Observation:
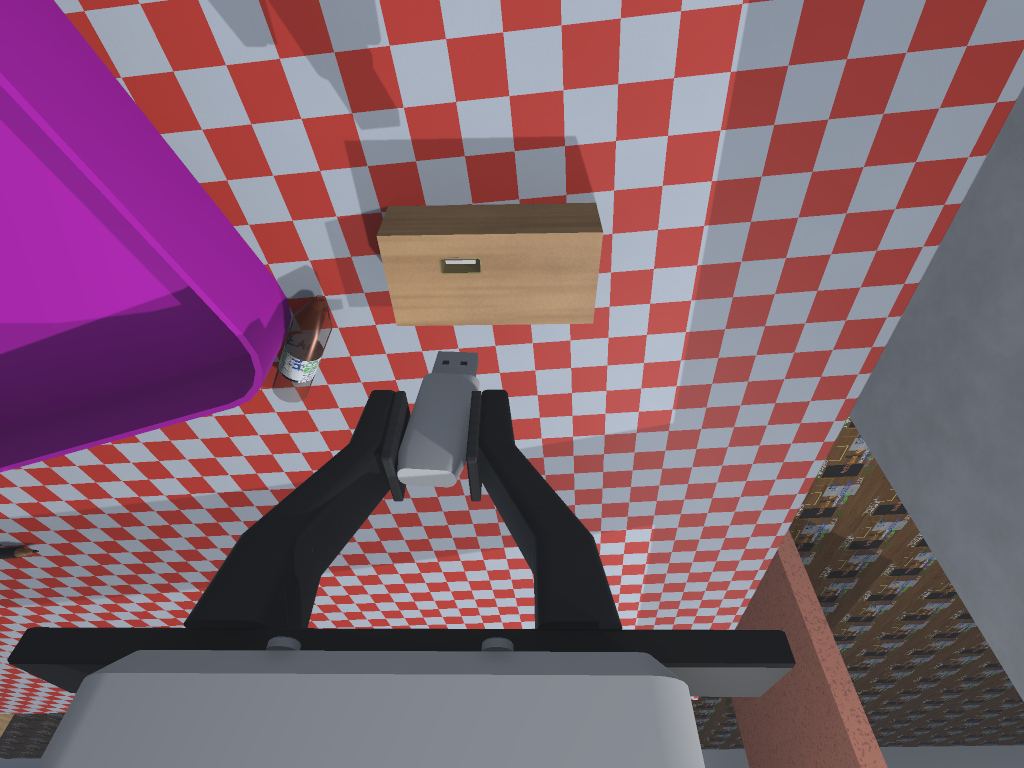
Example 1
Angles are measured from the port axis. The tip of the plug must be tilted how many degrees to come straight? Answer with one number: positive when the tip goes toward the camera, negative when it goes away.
+4.2°

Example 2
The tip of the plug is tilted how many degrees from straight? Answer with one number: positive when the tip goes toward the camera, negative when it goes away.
-4.2°

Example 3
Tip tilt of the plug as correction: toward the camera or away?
As correction, the tip should be tilted 4.2° toward the camera.

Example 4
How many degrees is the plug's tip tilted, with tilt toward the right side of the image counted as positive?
4.9°

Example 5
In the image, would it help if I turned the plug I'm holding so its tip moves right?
No

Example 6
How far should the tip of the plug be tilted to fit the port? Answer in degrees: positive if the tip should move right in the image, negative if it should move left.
-4.9°

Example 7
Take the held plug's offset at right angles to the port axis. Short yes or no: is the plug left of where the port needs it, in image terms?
No

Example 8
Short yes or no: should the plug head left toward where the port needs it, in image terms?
Yes

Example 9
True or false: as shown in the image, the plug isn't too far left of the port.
True

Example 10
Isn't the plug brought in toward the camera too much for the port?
No
